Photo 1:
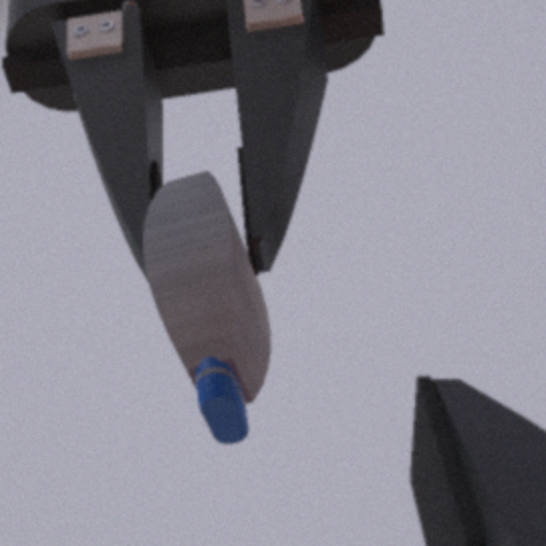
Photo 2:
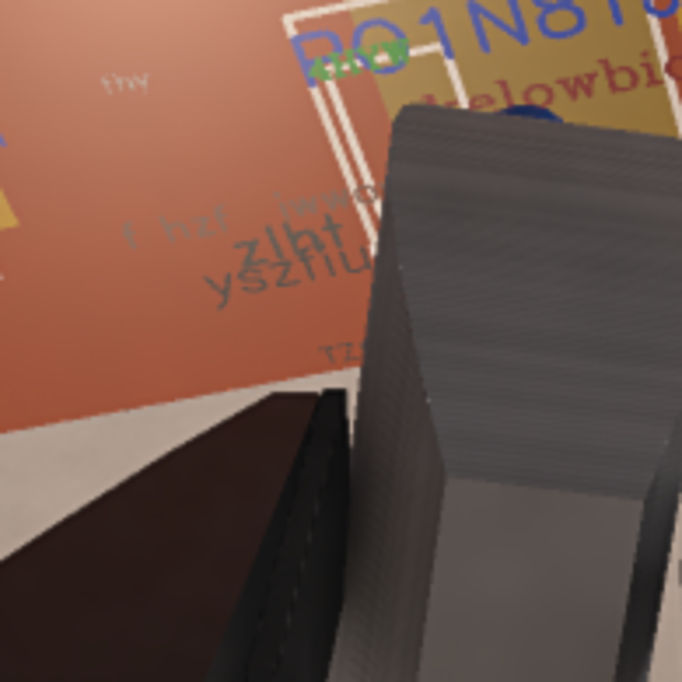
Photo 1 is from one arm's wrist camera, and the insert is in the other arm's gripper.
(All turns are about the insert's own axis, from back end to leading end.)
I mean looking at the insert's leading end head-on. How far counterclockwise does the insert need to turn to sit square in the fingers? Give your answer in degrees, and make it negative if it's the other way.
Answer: -7

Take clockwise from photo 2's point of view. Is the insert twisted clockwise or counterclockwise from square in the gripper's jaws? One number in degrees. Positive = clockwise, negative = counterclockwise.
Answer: +7
